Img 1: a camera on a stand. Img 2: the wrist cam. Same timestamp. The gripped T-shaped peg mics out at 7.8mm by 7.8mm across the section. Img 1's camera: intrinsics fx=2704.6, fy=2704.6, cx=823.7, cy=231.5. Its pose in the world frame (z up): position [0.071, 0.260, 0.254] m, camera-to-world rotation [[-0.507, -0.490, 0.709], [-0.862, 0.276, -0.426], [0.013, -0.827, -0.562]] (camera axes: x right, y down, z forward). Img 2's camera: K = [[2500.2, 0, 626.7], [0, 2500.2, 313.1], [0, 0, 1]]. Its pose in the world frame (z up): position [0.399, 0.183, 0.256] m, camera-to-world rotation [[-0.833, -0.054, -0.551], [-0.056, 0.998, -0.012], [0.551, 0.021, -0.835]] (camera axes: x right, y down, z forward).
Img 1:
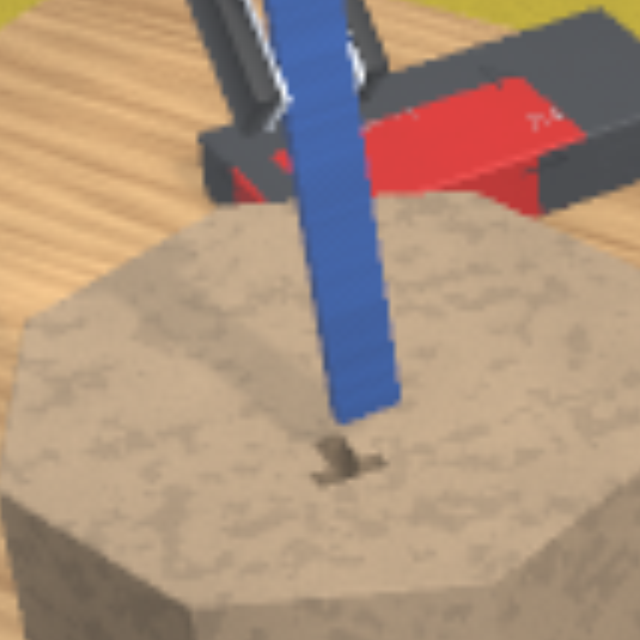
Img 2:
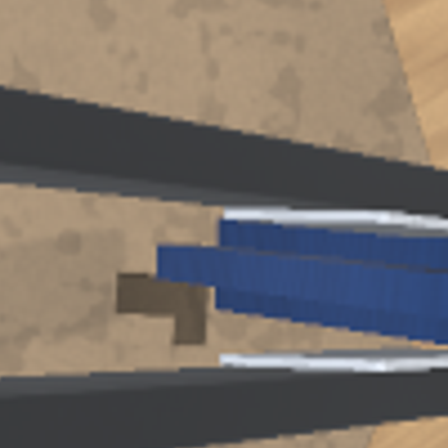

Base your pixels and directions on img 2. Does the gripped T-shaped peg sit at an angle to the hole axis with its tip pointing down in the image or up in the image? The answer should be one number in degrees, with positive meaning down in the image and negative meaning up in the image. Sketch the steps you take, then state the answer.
Tip at (197, 262)
30 mm back along its center line: (362, 281)
If it were straight, that would be at (362, 264)
The difference has a component of 17.8 px down in the image
At about 13.45 px/mm, that's 17.8 / 13.45 = 1.3 mm
Its rear end leans asin(1.3 / 30) = 2° that way, so its tip points up in the image
Answer: -2
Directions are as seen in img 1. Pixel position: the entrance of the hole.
(340, 456)
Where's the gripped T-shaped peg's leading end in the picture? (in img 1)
(357, 399)
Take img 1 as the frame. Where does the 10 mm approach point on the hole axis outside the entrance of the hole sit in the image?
(332, 389)
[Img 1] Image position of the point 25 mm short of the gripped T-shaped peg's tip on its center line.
(329, 224)
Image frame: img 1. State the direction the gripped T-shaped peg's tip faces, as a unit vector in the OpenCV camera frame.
[0.02, 0.81, 0.58]
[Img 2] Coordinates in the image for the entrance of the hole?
(163, 295)
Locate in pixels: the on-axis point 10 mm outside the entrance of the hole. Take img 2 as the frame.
(211, 297)
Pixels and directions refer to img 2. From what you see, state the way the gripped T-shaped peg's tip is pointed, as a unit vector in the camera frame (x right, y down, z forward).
[-0.55, -0.07, 0.83]
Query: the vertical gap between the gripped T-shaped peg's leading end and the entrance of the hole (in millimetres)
7.3
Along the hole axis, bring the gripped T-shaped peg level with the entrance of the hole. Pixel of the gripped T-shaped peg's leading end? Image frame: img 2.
(163, 262)
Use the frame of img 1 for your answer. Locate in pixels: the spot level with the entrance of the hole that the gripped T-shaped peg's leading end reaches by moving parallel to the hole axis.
(362, 448)
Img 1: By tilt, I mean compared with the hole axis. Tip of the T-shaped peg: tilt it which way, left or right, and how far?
2° to the left
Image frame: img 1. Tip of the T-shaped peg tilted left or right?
Right
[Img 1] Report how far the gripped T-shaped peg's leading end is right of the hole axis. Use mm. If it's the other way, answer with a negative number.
2.7
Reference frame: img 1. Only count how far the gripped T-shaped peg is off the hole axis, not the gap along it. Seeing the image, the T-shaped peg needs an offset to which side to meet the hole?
The left
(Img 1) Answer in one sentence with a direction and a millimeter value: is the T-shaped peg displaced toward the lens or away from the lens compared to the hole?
It is displaced 1.1 mm away from the lens.
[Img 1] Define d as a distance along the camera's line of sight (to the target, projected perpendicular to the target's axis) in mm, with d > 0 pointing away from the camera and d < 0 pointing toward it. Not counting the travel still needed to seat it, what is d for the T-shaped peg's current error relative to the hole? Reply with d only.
1.1
